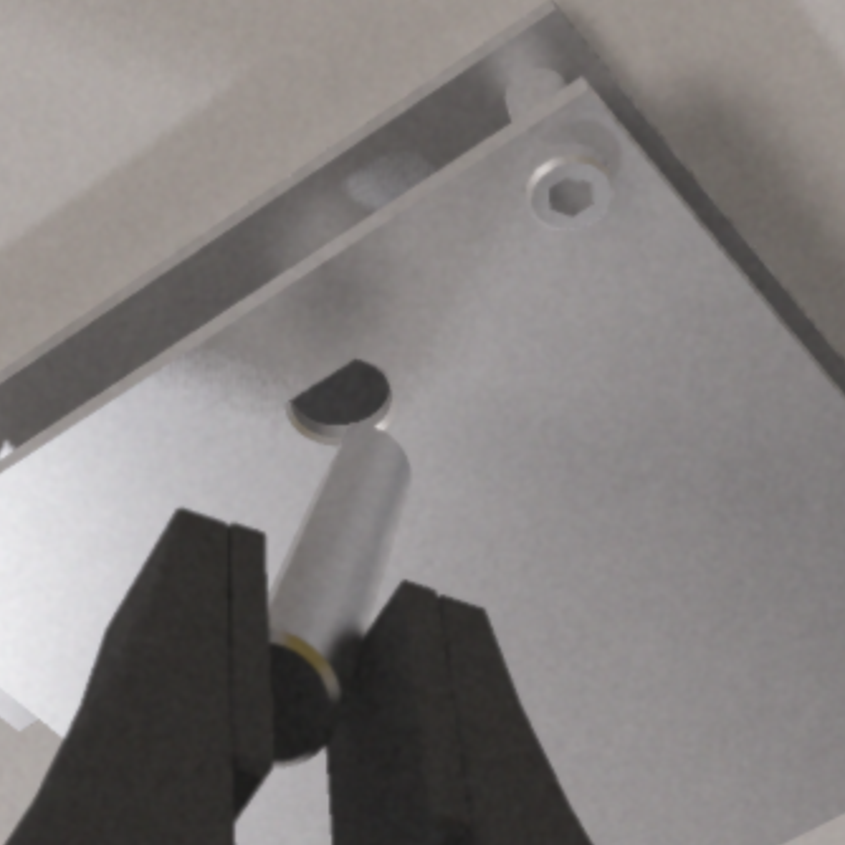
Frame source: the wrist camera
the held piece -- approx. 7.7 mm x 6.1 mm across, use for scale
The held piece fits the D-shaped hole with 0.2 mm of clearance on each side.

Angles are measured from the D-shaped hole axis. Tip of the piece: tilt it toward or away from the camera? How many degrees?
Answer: Toward, 24°
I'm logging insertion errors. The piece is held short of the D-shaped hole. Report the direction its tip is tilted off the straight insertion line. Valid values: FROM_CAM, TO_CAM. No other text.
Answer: FROM_CAM
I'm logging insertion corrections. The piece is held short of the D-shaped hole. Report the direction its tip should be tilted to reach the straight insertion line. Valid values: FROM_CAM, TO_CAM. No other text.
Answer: TO_CAM
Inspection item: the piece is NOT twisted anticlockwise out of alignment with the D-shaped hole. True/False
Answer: False
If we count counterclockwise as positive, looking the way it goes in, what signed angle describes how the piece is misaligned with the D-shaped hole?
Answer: 27°
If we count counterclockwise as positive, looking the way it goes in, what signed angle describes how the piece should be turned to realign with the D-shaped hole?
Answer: -27°
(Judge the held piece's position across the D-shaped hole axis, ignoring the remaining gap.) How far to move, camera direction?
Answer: 1 mm away from the camera.
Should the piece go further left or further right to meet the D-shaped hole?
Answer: left
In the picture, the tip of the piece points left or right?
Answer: right
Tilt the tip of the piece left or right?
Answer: Left
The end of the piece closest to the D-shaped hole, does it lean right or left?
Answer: It leans right.
